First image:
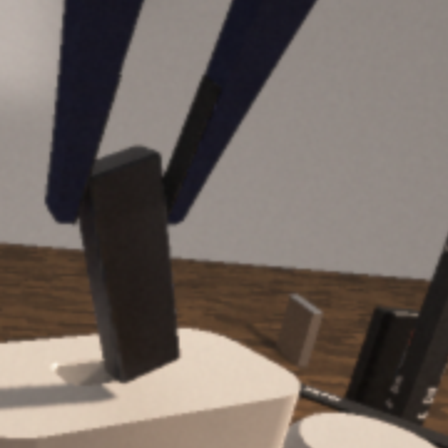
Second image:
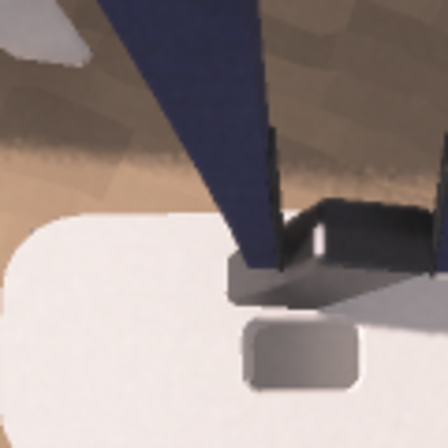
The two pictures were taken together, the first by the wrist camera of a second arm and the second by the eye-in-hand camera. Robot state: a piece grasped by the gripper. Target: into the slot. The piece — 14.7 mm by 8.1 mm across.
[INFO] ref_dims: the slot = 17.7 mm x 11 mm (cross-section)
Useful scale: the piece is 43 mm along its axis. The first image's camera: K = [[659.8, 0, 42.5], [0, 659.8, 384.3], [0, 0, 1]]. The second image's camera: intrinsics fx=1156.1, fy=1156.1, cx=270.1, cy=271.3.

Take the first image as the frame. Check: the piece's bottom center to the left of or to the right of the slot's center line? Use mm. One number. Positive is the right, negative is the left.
+9.6
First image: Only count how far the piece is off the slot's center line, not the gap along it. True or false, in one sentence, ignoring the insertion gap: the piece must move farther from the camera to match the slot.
True, it must move farther from the camera.
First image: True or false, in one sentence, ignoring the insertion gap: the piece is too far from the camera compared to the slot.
False, it is not too far from the camera.
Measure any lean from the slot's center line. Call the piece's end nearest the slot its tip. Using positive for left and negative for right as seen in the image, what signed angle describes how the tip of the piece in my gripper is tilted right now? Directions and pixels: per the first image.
-15.6°
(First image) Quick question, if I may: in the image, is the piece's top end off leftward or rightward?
It is off 15.6° leftward.
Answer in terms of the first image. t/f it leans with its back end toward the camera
true
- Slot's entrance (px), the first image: (95, 370)
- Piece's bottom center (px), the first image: (142, 364)
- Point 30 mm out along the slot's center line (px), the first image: (116, 235)
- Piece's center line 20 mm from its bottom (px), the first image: (130, 278)
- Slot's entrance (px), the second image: (302, 354)
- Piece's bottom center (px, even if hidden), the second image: (273, 281)
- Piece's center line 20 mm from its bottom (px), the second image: (316, 262)
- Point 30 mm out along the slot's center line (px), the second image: (293, 341)
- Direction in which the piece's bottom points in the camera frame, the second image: [-0.28, 0.13, 0.95]
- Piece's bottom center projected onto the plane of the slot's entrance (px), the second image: (276, 286)
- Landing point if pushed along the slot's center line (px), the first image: (137, 389)
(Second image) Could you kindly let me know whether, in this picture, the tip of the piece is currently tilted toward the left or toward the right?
The tip is tilted toward the left.
